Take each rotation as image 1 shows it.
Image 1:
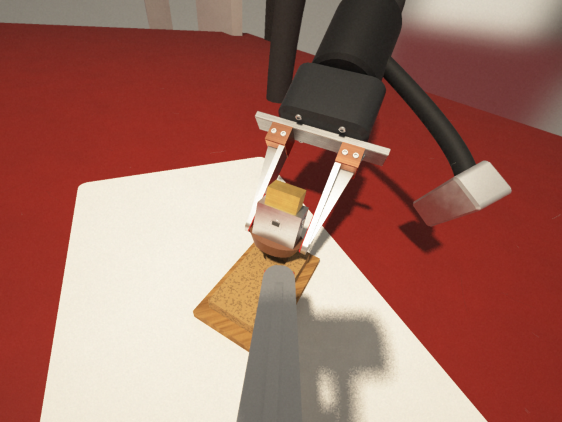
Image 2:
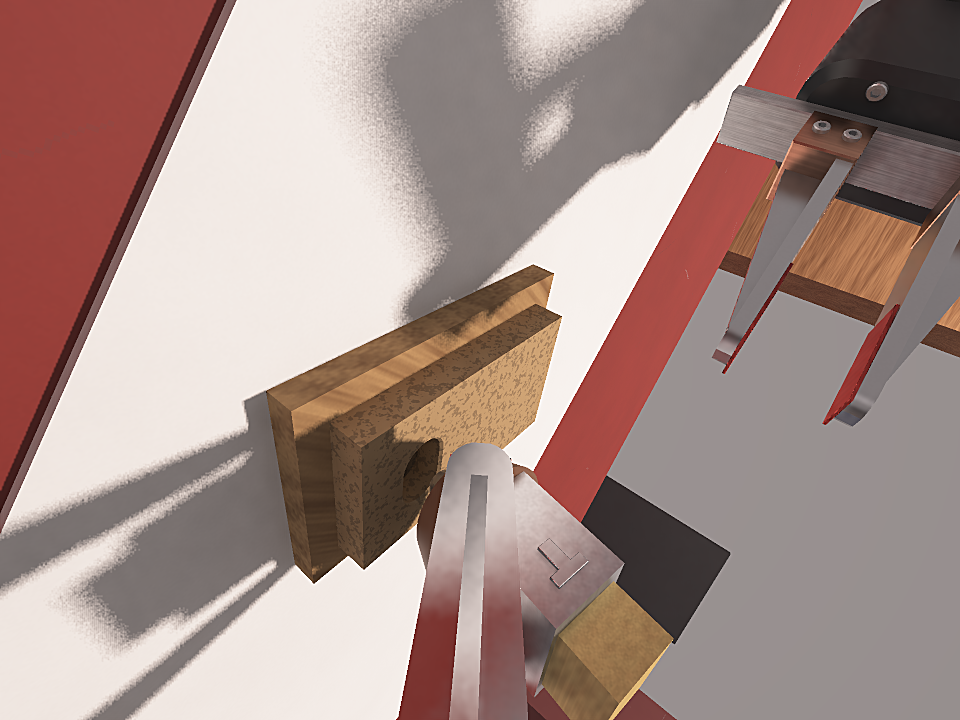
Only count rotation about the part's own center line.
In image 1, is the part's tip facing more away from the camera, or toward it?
away
